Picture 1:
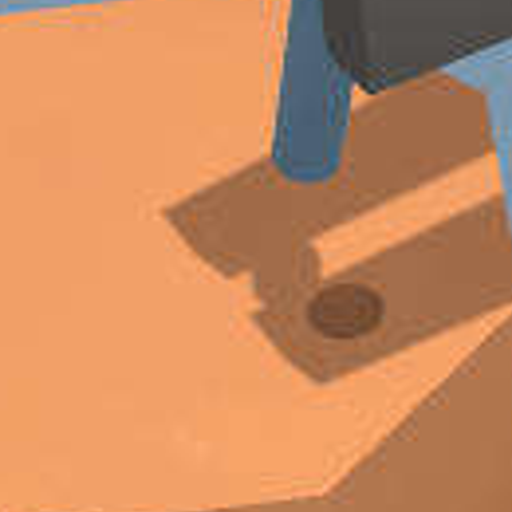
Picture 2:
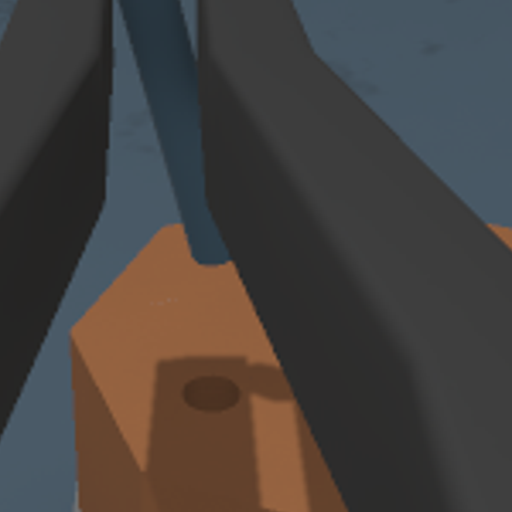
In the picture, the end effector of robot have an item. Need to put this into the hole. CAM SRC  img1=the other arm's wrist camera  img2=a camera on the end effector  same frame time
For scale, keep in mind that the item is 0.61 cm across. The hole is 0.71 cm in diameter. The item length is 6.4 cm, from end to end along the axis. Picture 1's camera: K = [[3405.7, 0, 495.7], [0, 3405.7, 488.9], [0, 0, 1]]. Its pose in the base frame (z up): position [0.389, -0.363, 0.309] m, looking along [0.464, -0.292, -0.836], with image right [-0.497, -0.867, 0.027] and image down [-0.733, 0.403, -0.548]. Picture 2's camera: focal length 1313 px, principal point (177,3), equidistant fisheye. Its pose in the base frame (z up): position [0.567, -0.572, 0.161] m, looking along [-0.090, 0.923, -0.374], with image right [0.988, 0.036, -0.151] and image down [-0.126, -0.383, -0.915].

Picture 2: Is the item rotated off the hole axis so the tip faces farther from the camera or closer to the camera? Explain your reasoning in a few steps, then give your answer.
If it were straight, the item would be seen about 57° from end-on
It's seen about 53° from end-on
Its back end leans 57 - 53 = 4° closer to the camera, so its tip points farther from the camera
So: Farther

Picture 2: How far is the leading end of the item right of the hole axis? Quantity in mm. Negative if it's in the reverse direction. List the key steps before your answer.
Tip at (217,249), hole at (211,393)
Gap along the axis ≈ 20.1 mm
Pushed straight in, it lands at (214,384)
Its miss has a component of 2.3 px right
Scale that way ≈ 8.24 px/mm
Offset = 2.3 / 8.24 = 0.3 mm
So: +0.3

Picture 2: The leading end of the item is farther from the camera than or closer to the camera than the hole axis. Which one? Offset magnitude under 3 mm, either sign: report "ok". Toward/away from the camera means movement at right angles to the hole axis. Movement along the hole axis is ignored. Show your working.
Picture 2: tip at (217,249), hole at (211,393)
Picture 1: tip at (306,154), hole at (345,311)
Let g be the gap along the axis, d the offset away from picture 2's camera, and s the offset to the right in picture 2
s ≈ 0.3 mm
In picture 2 it looks 16.6 mm out along the axis: 0.77 g + 0.64 d = 16.6
In picture 1 it looks -1.7 mm across the axis (right is positive): -0.92 d - 0.39 s = -1.7
Solving: g = 20.1 mm, d = 1.7 mm
So: ok

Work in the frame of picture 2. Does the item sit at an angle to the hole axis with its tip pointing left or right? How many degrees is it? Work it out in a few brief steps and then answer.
Tip at (217,249)
30 mm back along its center line: (155,23)
If it were straight, that would be at (222,7)
The difference has a component of 65.8 px left
At about 9.7 px/mm, that's 65.8 / 9.7 = 6.8 mm
Its back end leans asin(6.8 / 30) = 13° that way, so its tip points right
So: Right, 13°
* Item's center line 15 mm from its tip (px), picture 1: (322,43)
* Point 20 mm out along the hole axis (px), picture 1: (326,150)
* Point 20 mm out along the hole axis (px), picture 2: (214,258)
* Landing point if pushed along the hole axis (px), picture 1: (327,316)
